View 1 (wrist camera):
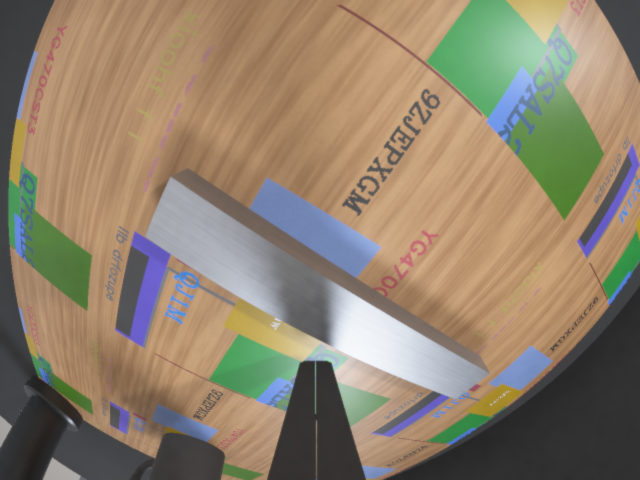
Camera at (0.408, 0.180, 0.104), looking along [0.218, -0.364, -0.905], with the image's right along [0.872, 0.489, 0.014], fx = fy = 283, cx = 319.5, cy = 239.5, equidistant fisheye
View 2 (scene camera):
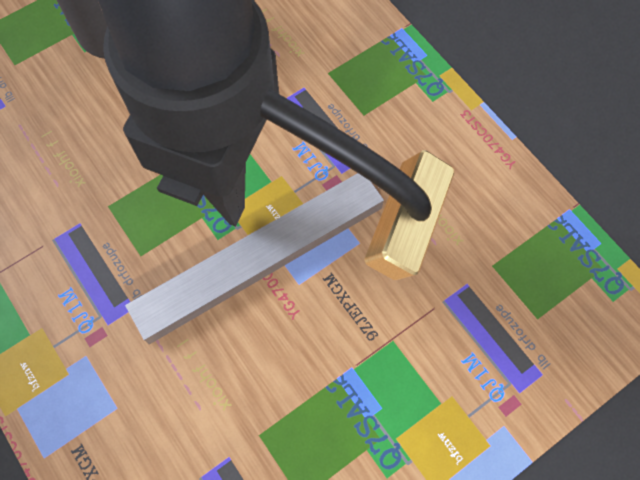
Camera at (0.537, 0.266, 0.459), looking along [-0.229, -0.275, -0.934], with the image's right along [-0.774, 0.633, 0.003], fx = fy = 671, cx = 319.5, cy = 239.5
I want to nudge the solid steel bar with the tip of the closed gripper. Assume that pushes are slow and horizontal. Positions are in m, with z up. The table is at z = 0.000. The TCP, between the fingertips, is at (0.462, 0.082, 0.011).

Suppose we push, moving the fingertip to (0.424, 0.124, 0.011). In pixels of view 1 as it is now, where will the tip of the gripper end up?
(280, 270)

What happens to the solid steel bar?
It slides, and turns clockwise by about 15° (seen from above).
